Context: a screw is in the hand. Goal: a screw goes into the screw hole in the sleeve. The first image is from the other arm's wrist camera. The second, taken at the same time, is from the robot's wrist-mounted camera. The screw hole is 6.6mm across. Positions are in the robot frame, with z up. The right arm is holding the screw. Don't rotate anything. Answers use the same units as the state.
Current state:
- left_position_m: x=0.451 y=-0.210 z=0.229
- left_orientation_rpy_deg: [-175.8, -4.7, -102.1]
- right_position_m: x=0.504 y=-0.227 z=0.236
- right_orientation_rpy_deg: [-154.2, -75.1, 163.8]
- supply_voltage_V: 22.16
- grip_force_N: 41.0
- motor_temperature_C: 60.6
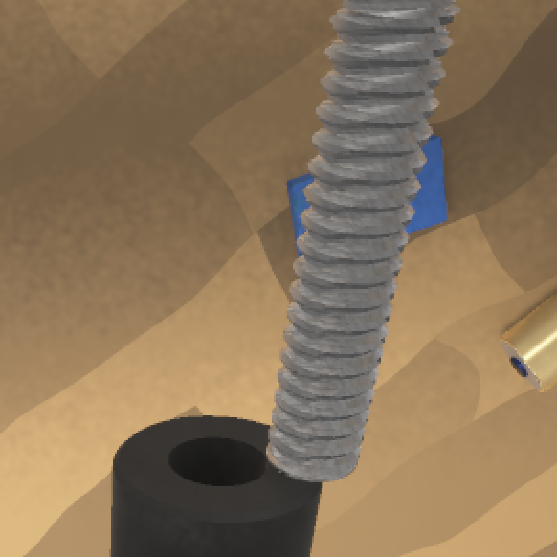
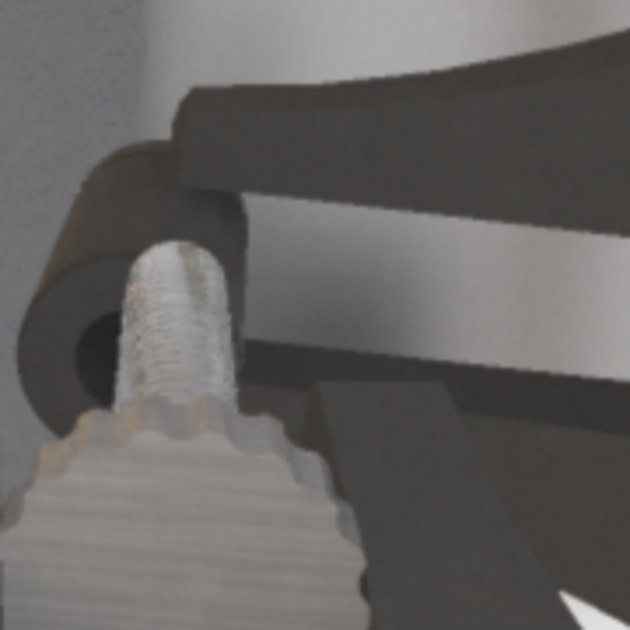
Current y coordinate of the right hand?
-0.227 m
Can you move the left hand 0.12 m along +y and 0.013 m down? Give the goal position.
x=0.451 y=-0.090 z=0.216
